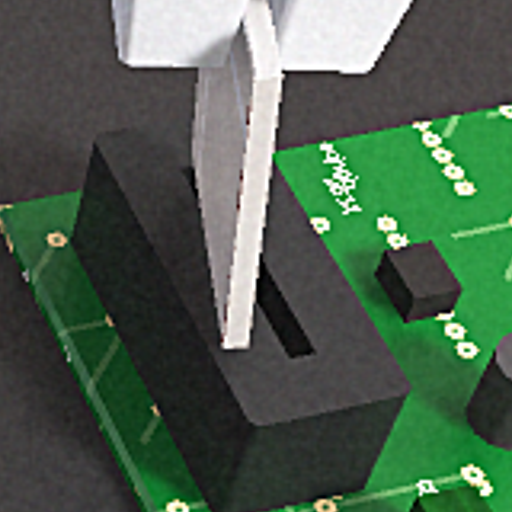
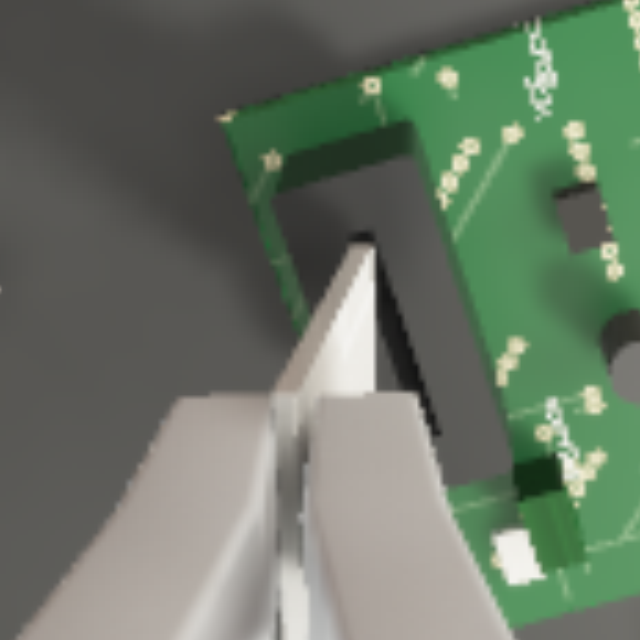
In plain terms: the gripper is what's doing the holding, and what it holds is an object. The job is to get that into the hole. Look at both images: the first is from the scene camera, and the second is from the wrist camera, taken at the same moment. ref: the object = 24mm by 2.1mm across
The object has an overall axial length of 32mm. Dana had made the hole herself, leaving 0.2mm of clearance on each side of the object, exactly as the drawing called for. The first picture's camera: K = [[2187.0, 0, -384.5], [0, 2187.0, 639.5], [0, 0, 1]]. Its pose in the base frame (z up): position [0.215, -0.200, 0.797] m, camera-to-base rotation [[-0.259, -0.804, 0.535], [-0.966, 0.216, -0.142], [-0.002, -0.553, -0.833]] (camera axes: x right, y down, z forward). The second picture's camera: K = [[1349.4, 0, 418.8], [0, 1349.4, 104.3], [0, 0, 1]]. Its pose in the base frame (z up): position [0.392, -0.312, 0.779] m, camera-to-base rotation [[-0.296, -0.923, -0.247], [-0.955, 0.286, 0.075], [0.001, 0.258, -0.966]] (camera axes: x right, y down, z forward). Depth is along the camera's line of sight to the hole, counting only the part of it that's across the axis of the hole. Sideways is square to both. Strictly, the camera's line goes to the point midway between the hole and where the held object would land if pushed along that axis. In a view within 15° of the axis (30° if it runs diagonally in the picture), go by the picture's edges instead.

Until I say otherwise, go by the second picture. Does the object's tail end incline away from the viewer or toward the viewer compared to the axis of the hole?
Away

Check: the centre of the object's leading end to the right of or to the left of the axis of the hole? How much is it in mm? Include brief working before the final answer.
Leading end at [365, 352], hole at [395, 337]
Gap along the axis ≈ 2.1 mm
Pushed straight in, it lands at [366, 344]
Its miss has a component of 28.8 px to the left
Scale that way ≈ 9.56 px/mm
Offset = 28.8 / 9.56 = 3.0 mm
Final answer: Left, 3.0 mm

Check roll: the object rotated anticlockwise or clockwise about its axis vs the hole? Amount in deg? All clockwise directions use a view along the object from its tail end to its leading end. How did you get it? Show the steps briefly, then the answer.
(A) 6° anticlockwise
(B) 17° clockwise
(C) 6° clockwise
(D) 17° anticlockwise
Across its leading end, its midline runs from [355, 352] to [375, 353]
Matched to the hole, that would run from [356, 354] to [375, 350]
So it's rolled about 17° clockwise
Final answer: B

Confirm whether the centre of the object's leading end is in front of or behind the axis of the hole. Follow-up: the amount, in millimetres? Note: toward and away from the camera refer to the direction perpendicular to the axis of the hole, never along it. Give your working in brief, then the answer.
The second picture: leading end at [365, 352], hole at [395, 337]
The first picture: leading end at [218, 247], hole at [246, 257]
Let g be the gap along the axis, d the offset away from the second picture's camera, and s the offset to the right in the second picture
s ≈ -3.0 mm
In the second picture it looks 1.7 mm out along the axis: 0.42 g + 0.91 d + 0.02 s = 1.7
In the first picture it looks 0.2 mm out along the axis: 0.72 g - 0.67 d + 0.2 s = 0.2
Solving: g = 2.0 mm, d = 1.0 mm
Final answer: Behind, 1.0 mm
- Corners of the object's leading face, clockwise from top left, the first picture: [191, 153], [214, 151], [247, 348], [223, 350]
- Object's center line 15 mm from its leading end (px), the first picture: [231, 126]
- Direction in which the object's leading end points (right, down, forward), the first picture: [0.16, 0.54, 0.83]
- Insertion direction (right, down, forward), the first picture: [0.00, 0.55, 0.83]
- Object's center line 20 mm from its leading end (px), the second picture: [323, 453]
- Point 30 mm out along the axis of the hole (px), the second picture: [390, 490]
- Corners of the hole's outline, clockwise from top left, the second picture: [347, 235], [371, 228], [441, 435], [418, 441]
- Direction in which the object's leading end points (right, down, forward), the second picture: [0.15, -0.27, 0.95]
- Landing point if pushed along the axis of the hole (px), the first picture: [213, 263]
